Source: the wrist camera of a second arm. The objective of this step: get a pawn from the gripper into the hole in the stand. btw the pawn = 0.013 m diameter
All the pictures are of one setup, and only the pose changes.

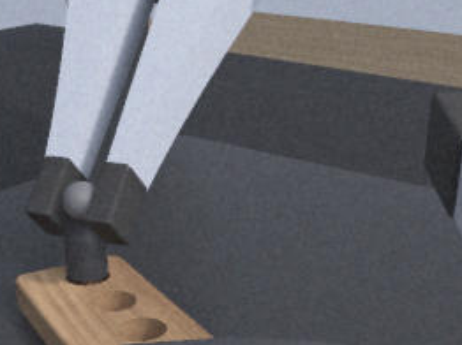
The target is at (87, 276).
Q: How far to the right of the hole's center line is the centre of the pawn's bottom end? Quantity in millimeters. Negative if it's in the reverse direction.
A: 0.0
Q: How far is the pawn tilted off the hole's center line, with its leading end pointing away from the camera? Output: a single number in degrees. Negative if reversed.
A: 0
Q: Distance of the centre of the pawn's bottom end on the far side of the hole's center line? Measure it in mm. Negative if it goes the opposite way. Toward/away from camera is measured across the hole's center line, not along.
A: 0.0

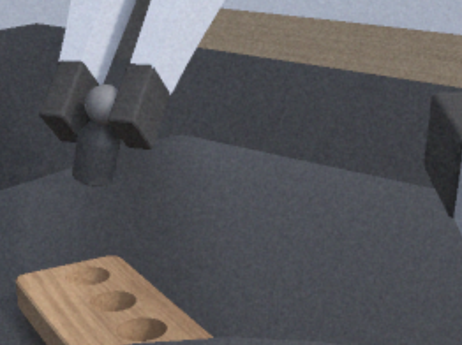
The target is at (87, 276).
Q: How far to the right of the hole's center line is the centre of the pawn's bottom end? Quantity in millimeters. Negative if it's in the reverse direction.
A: 4.0
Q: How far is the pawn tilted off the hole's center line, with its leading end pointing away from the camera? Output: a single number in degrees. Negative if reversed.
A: 8
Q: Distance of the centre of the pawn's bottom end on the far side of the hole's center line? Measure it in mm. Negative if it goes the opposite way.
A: 7.1

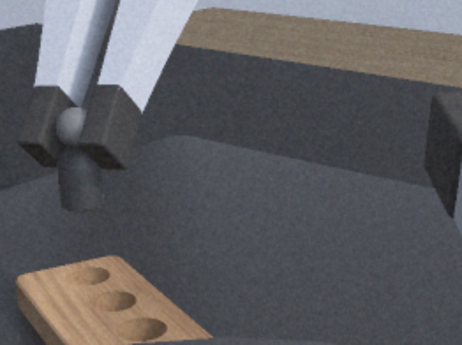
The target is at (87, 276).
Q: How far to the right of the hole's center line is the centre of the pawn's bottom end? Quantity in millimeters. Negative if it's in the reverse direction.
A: 0.2
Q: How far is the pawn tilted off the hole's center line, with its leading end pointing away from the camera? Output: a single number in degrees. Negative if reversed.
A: 0
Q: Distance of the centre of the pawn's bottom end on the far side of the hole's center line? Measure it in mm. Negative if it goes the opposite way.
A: 0.1

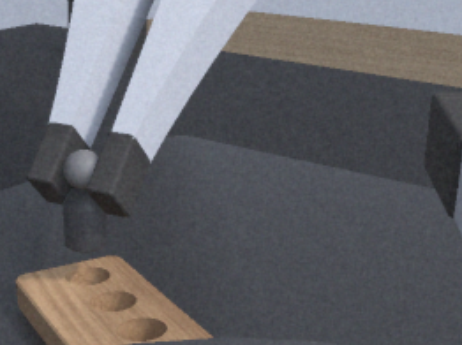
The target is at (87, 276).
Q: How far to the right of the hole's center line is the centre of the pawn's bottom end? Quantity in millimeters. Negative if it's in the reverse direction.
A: 0.2
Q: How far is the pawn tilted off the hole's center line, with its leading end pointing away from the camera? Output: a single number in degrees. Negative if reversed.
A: 2
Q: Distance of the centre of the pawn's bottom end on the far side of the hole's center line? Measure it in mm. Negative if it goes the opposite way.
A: 0.1
